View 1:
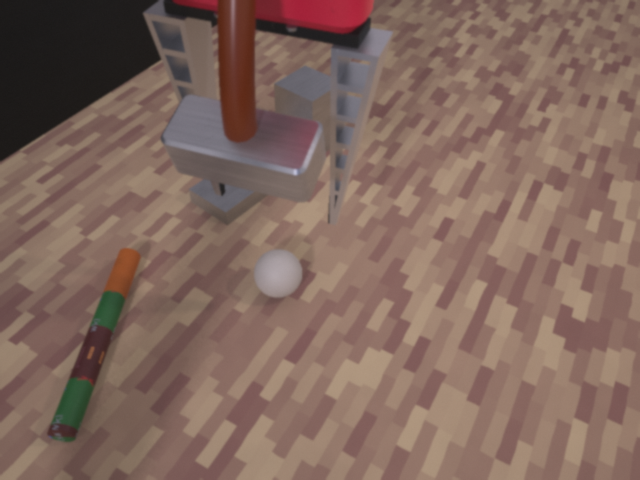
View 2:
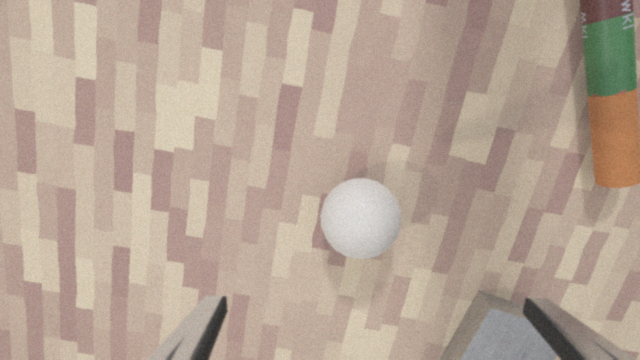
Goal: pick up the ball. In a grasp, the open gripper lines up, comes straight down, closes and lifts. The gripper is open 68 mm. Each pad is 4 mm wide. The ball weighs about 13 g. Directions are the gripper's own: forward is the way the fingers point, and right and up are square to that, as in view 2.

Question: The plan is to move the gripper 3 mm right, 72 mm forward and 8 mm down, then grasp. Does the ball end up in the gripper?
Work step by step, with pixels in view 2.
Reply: Open fingertips: [278, 215] and [437, 216]
Their height above the table: 18 mm
Way in: clear.
The fingers overlap it by 16 mm from their tips.
Width at the pads: 33 mm
Once gripped, the pads press on it about 10° from head-on.
Weight: about 13 g
Center of mass: [360, 218], 2 mm horizontally from the middle of where it's gripped
The pads can hold that.
Answer: Yes

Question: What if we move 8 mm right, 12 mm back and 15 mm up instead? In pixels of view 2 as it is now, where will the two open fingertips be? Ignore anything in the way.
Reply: [248, 275] and [612, 277]

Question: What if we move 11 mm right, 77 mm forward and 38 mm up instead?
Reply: [296, 104] and [465, 105]

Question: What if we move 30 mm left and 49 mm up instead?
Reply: [51, 80] and [406, 83]
